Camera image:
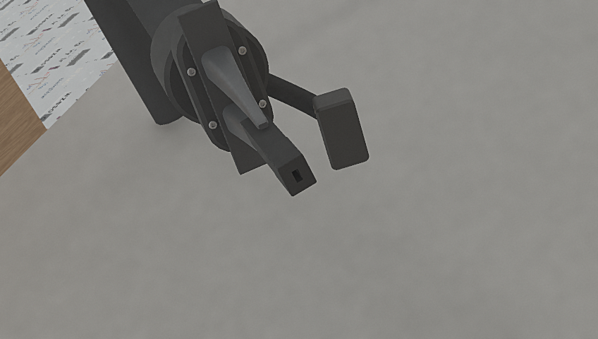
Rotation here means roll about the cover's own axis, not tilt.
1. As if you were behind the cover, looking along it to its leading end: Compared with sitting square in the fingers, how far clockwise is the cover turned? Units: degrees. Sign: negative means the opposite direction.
7
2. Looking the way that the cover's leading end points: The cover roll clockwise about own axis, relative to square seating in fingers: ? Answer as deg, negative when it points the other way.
7
